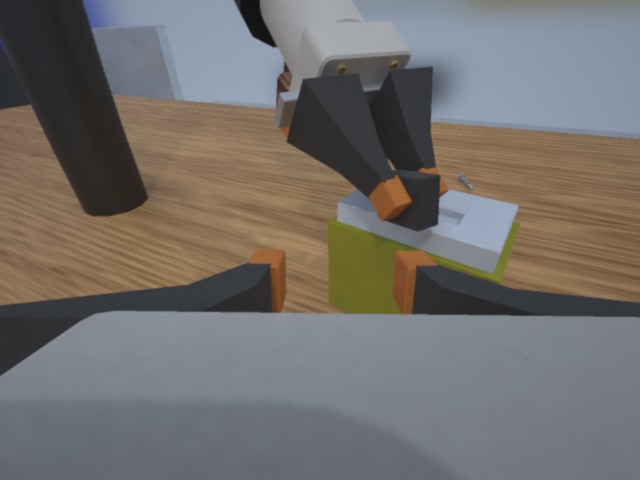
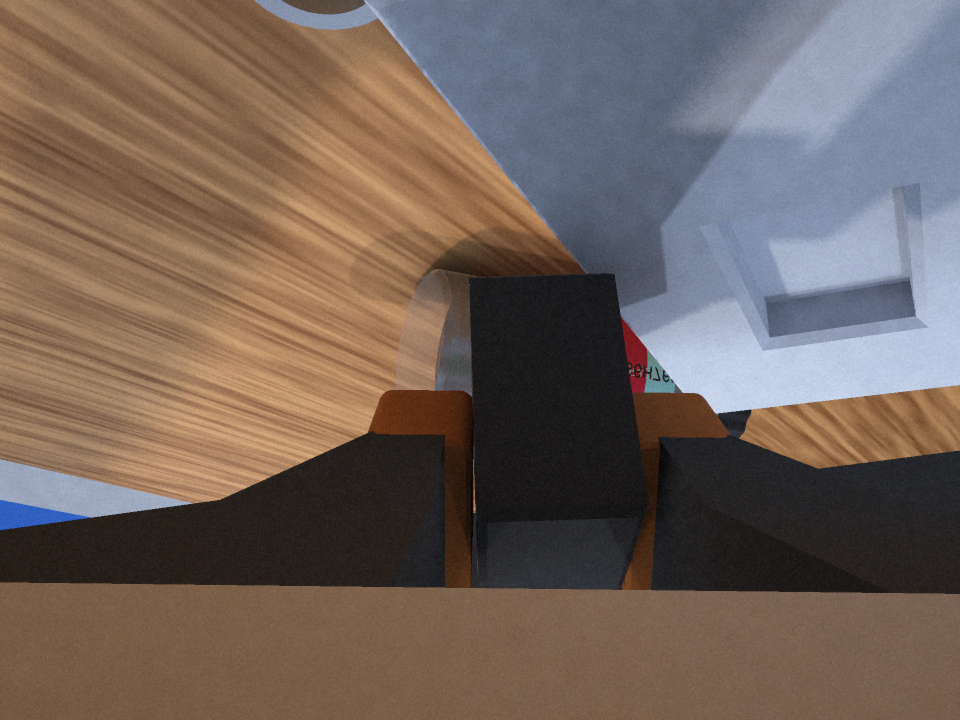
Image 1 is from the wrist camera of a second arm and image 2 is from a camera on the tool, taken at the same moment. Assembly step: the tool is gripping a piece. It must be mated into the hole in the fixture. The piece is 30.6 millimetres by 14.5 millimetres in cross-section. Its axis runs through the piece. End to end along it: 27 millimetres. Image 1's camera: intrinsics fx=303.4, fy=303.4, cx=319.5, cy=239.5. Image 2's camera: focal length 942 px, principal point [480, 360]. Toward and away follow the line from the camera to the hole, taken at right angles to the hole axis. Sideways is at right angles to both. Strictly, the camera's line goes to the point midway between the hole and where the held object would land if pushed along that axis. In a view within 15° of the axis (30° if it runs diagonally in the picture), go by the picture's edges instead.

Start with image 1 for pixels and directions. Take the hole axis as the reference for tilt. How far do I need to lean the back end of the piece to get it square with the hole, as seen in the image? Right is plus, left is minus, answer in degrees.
9°

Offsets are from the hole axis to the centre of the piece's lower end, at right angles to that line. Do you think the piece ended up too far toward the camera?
Yes

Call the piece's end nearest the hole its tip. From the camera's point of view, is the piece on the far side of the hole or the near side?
The near side

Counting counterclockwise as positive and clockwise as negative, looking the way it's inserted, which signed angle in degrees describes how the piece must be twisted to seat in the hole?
25°

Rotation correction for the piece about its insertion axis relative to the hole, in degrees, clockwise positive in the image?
-25

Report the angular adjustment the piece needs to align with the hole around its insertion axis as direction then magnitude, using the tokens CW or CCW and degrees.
CCW 25

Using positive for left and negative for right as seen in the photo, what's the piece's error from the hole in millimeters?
+13 mm

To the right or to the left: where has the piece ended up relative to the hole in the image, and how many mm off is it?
To the left, 13 mm

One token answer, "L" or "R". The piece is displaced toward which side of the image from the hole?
L

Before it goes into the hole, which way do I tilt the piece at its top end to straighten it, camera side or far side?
Camera side

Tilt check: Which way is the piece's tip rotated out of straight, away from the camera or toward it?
The tip is rotated 11° toward the camera.
